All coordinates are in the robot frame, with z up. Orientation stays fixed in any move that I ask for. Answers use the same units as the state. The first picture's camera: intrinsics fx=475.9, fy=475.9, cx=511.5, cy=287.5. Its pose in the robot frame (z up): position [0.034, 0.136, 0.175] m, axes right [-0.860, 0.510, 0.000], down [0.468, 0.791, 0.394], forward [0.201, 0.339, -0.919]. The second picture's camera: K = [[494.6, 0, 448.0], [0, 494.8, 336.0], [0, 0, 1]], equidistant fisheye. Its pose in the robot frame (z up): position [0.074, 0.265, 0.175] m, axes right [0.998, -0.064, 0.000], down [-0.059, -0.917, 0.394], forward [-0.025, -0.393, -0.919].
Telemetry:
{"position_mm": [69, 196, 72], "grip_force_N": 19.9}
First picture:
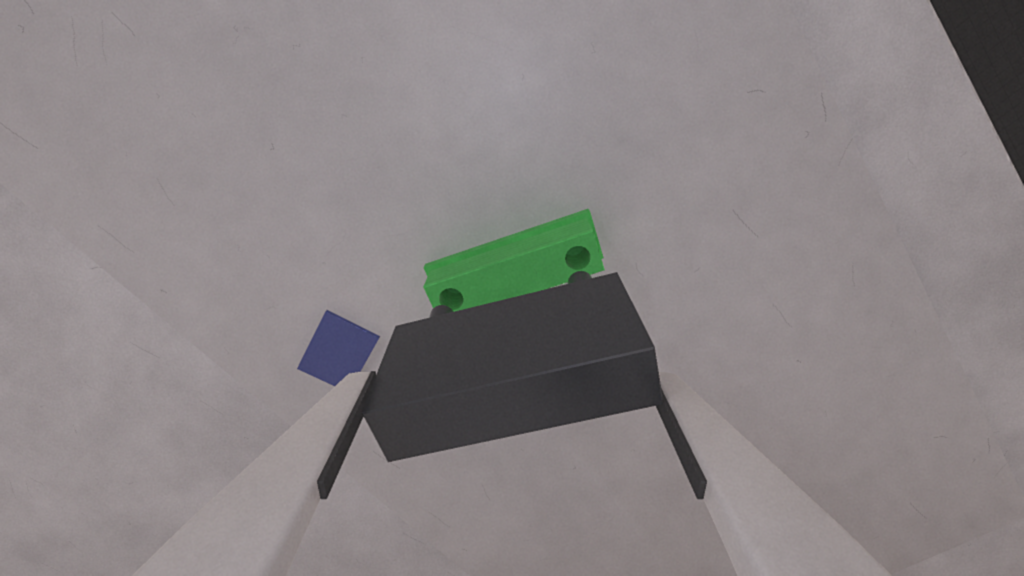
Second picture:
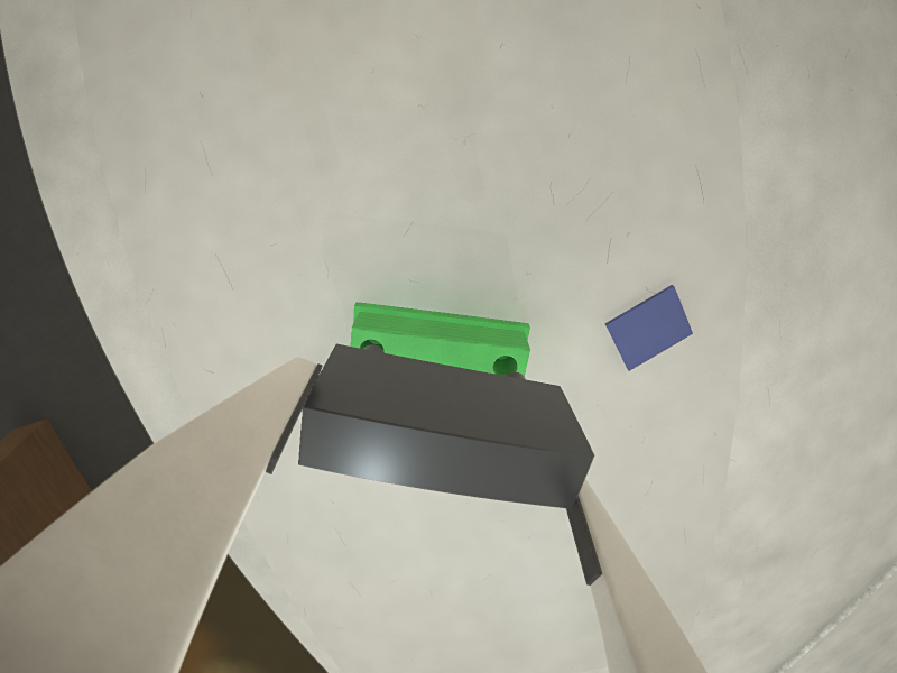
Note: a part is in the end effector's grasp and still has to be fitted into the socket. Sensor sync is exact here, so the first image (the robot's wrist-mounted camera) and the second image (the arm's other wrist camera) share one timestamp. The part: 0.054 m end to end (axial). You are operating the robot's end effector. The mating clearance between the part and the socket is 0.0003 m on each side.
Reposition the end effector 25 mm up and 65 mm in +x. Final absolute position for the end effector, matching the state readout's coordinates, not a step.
[134, 196, 97]
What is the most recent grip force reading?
19.9 N
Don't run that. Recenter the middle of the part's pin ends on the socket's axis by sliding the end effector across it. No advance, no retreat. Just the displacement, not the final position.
[-2, -2, 0]
